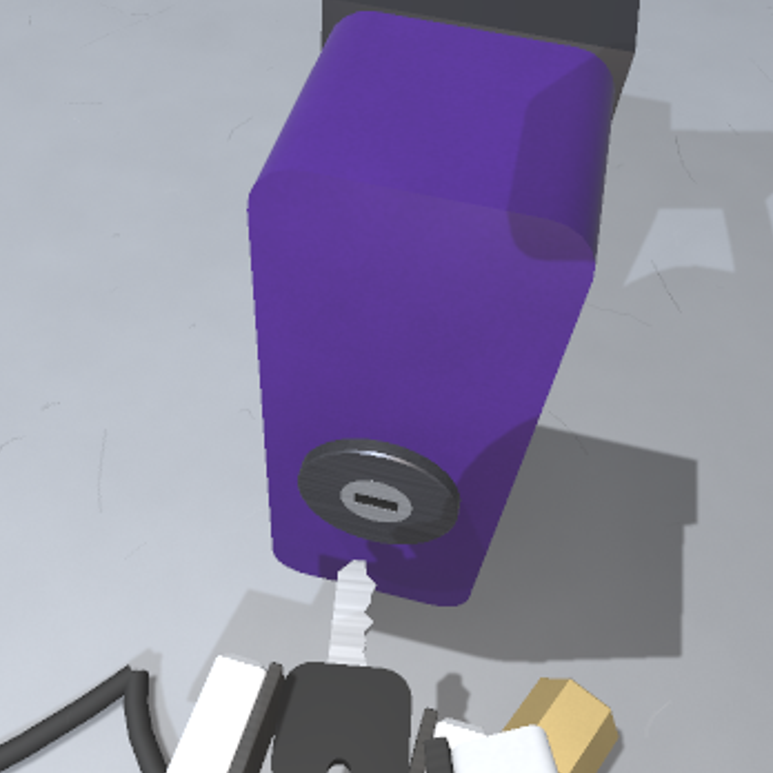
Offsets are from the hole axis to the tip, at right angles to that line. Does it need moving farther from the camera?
No.
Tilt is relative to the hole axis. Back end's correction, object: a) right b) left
b
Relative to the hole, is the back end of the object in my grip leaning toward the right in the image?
Yes
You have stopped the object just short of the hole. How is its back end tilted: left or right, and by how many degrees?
Right, 8.5°
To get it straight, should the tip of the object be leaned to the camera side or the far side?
Lean it 2.3° to the camera side.
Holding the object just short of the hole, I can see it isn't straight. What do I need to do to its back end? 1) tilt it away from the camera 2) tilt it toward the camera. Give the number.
1
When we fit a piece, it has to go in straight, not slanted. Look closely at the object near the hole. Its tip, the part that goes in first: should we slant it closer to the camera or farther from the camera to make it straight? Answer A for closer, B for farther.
A
